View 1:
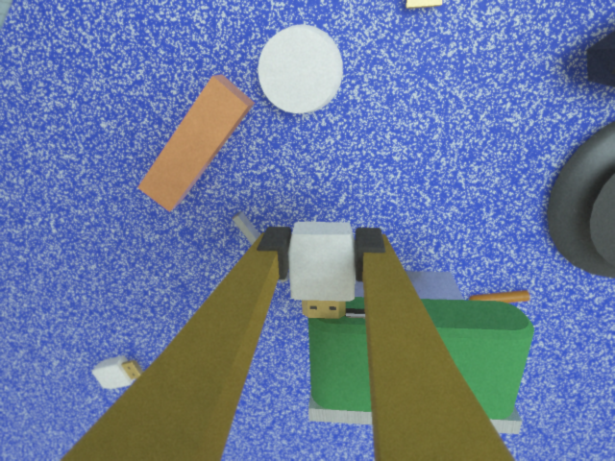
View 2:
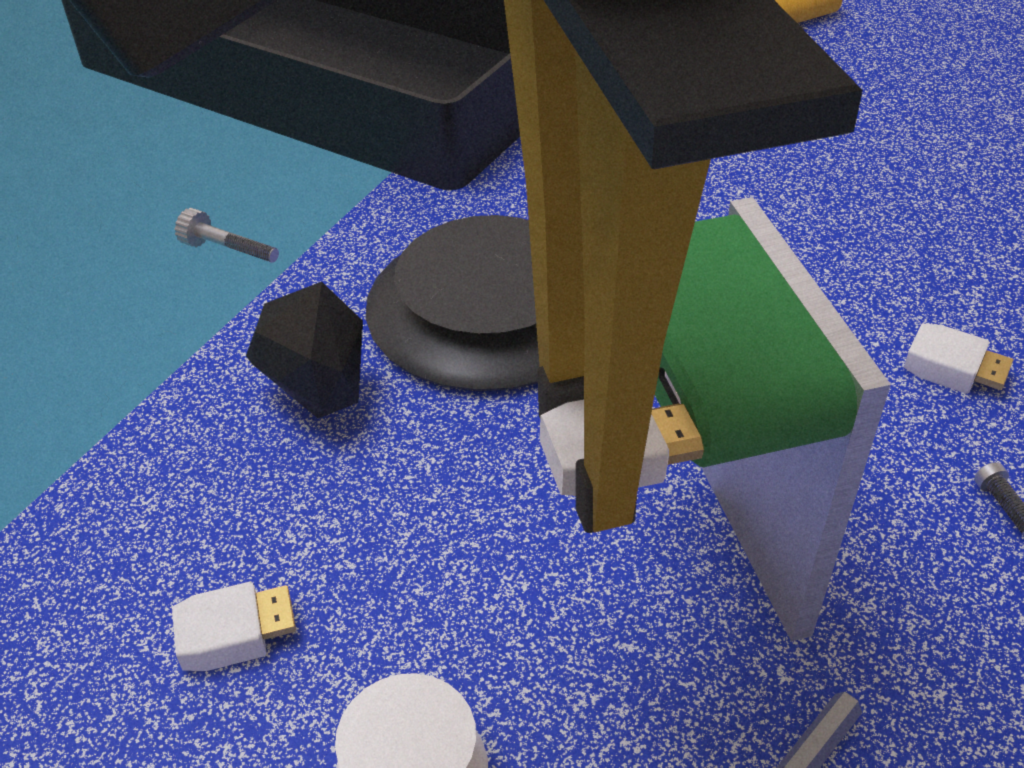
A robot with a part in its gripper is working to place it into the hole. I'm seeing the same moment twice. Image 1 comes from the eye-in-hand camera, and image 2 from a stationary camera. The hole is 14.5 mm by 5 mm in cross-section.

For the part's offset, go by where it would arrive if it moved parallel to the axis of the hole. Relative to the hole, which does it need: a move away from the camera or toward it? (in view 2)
away
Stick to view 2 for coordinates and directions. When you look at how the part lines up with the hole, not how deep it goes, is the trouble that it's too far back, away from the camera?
No
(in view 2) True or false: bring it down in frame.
False
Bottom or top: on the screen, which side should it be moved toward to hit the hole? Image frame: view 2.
top
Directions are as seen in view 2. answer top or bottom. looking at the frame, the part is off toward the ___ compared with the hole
bottom
